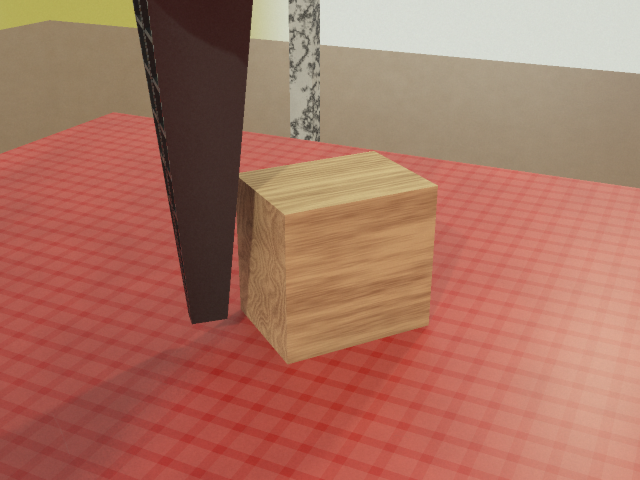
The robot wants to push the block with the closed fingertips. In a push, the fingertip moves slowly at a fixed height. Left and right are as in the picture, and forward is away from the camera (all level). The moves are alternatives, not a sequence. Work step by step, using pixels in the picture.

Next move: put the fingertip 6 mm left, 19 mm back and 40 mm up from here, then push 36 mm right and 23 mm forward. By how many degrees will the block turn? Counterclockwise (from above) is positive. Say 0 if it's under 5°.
Center of mass: (333, 251)
Path: (174, 241) to (288, 214)
The line of the push goes through the center of mass.
That leaves almost no lever to turn it.
Answer: 0

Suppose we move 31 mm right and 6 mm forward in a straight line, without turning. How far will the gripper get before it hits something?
Path of the gripper's tip: (207, 316) to (292, 309)
Height above the table: 9 mm to 9 mm
After 7 mm, a finger hits the block at (239, 176).
Answer: About 7 mm
